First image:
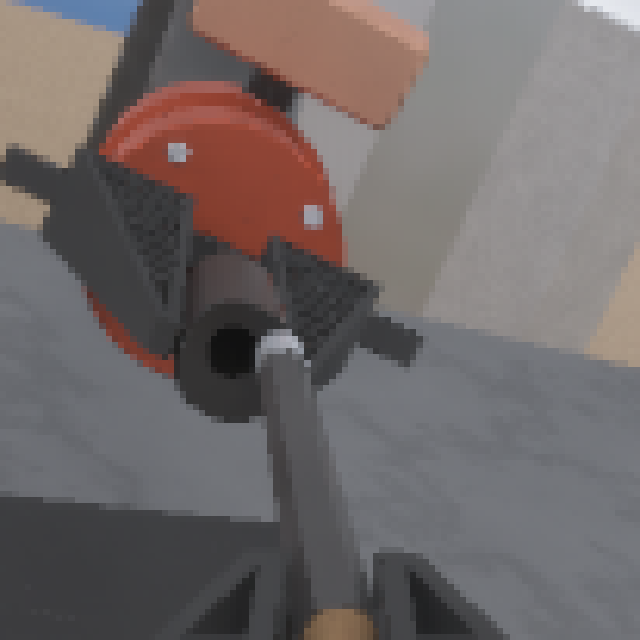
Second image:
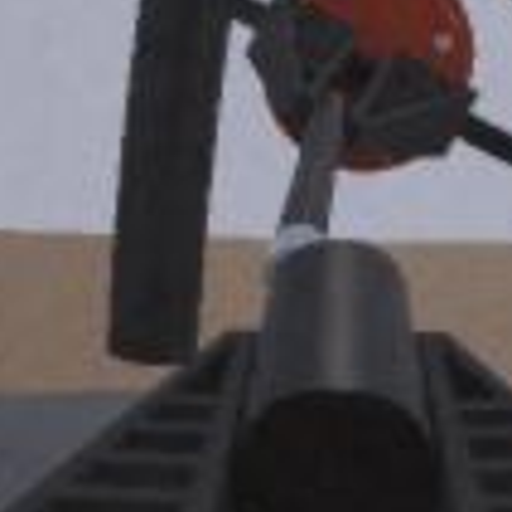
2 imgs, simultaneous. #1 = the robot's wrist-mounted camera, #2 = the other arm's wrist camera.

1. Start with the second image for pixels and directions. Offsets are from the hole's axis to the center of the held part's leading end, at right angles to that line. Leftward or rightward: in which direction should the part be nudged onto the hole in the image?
Rightward
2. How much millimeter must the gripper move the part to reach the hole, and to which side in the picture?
6.7 mm to the right
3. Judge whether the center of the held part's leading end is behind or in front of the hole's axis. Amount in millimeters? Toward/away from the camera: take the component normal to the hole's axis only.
2.5 mm in front
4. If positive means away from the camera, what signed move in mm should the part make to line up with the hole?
+2.5 mm
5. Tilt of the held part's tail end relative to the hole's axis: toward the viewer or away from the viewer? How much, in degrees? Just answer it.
1° toward
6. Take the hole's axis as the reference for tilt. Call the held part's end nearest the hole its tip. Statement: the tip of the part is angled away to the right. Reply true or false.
false
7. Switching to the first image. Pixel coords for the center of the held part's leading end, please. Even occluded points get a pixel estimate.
(279, 353)
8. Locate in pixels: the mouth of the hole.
(233, 352)
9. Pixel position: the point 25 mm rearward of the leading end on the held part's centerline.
(287, 392)
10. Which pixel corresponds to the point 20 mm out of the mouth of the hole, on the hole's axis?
(238, 385)
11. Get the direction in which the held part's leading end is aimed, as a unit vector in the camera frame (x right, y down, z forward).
[-0.14, -0.22, 0.96]
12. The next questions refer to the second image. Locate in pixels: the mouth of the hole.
(345, 302)
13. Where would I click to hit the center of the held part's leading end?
(292, 278)
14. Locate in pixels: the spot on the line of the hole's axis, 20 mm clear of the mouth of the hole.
(345, 252)
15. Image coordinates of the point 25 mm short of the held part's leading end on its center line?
(305, 220)
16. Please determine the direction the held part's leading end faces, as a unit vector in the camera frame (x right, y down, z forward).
[0.04, 0.21, -0.98]
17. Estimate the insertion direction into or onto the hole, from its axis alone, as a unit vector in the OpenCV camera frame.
[0.07, 0.21, -0.98]
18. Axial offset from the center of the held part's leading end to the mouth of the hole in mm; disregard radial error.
0.2 mm
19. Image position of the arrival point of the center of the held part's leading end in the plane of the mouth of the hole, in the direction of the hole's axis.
(292, 279)
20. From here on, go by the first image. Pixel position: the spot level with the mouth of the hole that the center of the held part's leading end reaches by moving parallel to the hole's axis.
(279, 353)
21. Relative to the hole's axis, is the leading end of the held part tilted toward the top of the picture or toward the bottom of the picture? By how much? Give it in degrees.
1° down
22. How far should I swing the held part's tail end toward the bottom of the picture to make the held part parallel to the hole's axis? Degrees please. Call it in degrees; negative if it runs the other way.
1
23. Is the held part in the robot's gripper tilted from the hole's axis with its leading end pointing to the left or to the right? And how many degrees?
1° right
